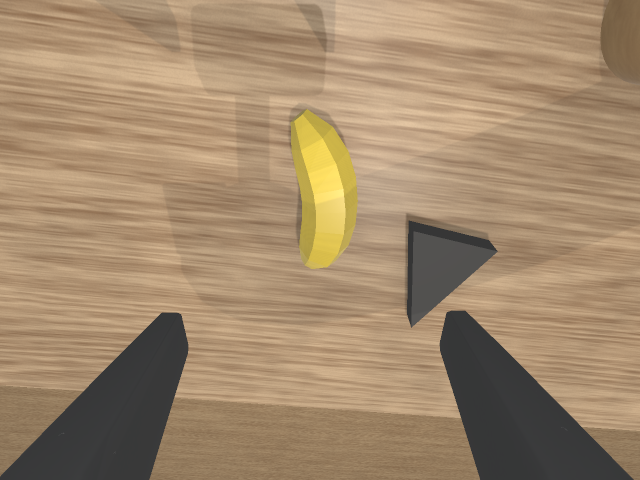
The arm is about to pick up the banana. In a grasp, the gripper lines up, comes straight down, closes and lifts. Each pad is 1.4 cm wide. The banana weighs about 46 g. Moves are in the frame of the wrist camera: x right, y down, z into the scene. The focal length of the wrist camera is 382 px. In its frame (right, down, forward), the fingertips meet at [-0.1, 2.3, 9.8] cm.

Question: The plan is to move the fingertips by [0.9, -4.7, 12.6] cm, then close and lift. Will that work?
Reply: Yes.

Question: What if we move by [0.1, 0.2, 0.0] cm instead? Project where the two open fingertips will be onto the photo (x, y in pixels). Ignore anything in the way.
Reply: [188, 339] and [446, 337]
